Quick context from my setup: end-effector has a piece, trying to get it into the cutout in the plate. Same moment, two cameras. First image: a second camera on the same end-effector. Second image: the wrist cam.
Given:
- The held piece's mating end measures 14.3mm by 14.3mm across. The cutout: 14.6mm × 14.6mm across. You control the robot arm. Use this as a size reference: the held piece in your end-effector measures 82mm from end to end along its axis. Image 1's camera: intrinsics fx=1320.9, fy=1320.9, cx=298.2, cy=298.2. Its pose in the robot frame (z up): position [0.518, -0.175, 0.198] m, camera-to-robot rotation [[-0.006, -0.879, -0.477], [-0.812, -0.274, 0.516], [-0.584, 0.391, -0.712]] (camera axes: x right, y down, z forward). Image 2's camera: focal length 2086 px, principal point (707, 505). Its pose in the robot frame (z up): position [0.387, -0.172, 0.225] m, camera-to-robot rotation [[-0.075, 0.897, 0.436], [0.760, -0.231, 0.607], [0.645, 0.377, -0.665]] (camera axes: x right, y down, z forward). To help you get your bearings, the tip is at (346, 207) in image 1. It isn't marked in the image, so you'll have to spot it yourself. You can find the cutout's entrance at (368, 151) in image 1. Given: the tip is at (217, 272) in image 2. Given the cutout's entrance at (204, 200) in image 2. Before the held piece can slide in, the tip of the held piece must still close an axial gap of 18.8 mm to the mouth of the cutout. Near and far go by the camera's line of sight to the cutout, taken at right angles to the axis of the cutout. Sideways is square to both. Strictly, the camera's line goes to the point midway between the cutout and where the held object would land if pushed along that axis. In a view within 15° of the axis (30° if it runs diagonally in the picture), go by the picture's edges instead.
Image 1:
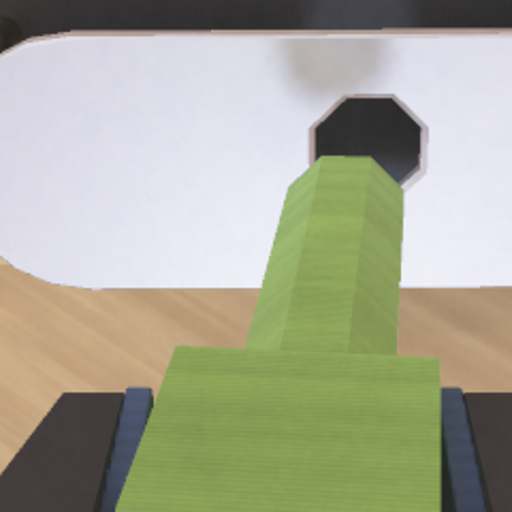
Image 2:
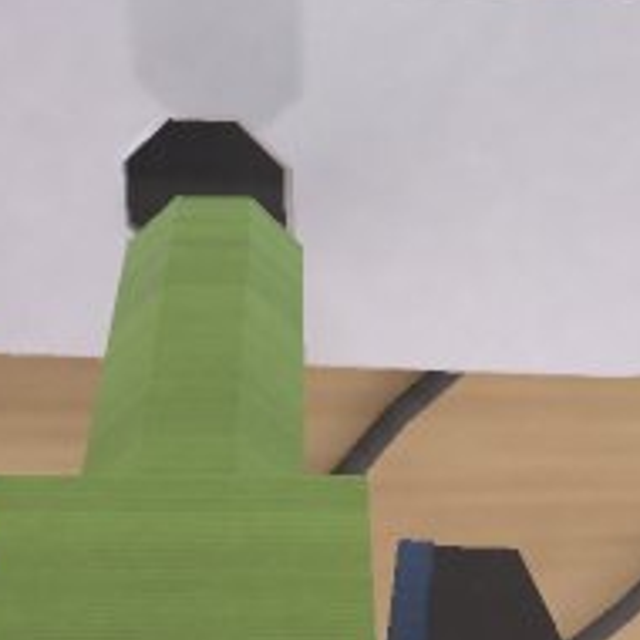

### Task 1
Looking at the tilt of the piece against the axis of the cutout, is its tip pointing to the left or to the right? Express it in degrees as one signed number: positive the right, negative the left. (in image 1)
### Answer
5
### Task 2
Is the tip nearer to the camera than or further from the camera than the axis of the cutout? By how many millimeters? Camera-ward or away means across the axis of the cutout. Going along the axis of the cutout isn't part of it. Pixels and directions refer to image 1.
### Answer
1 mm nearer
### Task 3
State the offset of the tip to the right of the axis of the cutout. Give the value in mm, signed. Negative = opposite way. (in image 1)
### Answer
-4
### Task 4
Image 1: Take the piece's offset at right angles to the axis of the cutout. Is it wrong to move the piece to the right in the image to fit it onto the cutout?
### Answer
No
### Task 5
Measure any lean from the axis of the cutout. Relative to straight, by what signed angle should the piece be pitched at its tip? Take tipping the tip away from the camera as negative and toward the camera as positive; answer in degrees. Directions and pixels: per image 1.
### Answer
+3°
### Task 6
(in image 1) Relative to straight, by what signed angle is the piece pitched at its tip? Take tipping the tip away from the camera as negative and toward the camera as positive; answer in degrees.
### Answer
-3°
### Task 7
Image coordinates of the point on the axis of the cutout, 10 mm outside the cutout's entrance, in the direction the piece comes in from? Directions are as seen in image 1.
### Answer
(371, 180)
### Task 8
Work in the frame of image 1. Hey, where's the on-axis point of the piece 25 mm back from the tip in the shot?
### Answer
(332, 296)
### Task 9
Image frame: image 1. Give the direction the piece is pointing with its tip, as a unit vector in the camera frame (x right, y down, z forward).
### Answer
[0.09, -0.44, 0.89]
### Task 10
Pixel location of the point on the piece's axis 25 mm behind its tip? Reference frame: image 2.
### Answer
(205, 401)
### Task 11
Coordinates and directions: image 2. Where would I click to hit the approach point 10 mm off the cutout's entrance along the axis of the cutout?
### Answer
(188, 235)
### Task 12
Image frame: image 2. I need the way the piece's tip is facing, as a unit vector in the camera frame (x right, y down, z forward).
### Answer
[-0.17, -0.48, 0.86]
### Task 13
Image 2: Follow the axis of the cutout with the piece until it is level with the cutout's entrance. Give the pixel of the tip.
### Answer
(243, 203)
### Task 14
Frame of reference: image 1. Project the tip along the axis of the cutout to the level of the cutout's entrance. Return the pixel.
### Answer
(342, 150)
